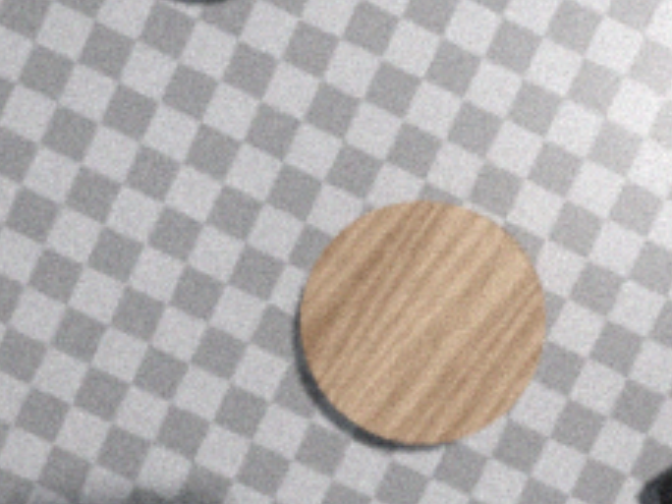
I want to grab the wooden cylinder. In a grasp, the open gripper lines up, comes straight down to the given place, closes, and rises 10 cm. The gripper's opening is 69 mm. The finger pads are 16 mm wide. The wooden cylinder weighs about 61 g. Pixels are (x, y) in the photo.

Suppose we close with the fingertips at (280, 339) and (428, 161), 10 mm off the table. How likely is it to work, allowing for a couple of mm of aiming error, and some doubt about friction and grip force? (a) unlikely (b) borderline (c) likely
a
